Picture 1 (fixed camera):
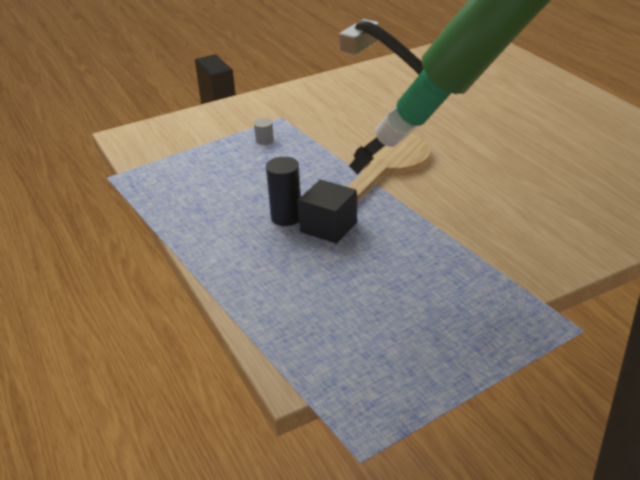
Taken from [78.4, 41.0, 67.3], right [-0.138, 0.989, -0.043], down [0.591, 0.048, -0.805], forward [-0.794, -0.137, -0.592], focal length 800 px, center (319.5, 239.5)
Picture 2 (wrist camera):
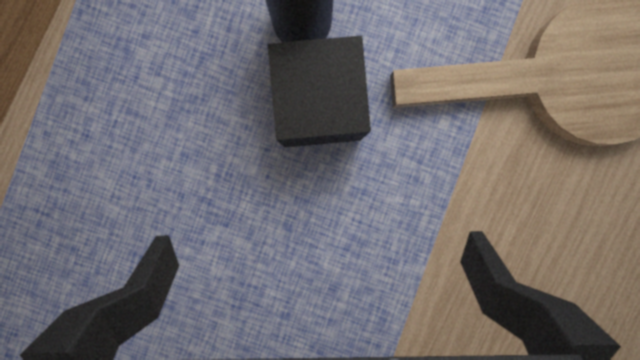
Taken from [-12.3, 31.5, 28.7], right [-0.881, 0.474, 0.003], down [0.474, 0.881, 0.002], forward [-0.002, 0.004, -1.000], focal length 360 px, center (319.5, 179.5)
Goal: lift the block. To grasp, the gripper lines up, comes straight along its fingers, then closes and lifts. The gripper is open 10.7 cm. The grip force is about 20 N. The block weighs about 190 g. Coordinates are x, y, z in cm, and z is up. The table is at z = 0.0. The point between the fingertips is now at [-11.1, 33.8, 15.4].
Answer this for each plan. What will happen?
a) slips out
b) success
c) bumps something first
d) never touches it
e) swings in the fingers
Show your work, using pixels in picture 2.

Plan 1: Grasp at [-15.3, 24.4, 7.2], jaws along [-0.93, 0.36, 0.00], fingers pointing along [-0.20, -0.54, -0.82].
Open fingertips: [217, 60] and [395, 37]
Their height above the table: 7.2 cm
Way in: clear.
Between the pads: nothing. They close 1.3 cm short of it.
Answer: d
